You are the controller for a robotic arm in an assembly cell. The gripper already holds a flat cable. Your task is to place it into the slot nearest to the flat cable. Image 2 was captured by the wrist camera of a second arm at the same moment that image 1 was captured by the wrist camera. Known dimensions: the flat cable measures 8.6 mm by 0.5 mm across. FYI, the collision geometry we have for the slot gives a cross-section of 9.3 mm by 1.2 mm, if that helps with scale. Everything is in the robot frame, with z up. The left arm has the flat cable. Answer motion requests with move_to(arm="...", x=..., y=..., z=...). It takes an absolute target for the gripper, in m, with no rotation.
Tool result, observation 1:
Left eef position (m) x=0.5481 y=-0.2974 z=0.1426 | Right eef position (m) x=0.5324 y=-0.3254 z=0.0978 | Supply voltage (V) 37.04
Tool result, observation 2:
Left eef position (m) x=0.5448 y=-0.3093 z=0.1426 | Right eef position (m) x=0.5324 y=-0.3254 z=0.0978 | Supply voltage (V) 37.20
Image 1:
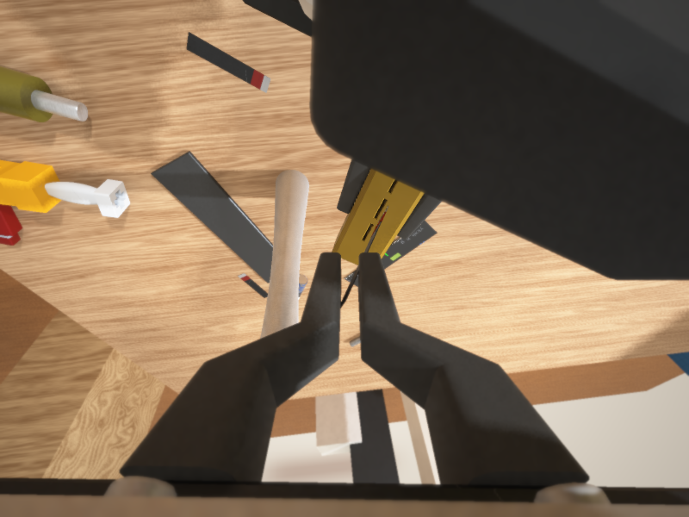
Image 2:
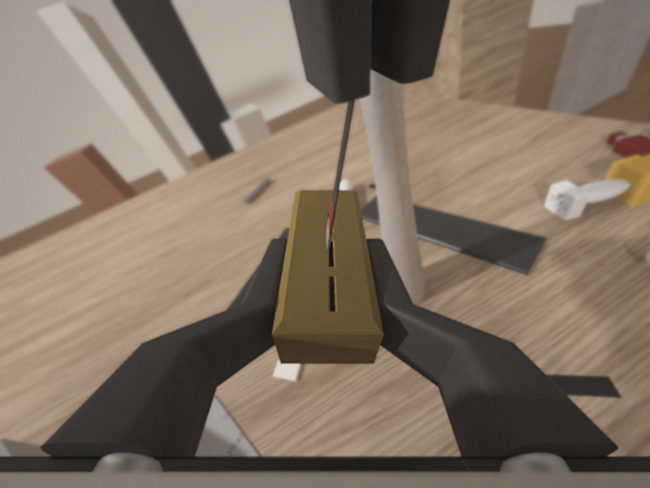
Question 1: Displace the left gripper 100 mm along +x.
move_to(arm="left", x=0.6448, y=-0.3093, z=0.1426)
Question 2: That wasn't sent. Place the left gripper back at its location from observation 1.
move_to(arm="left", x=0.5481, y=-0.2974, z=0.1426)
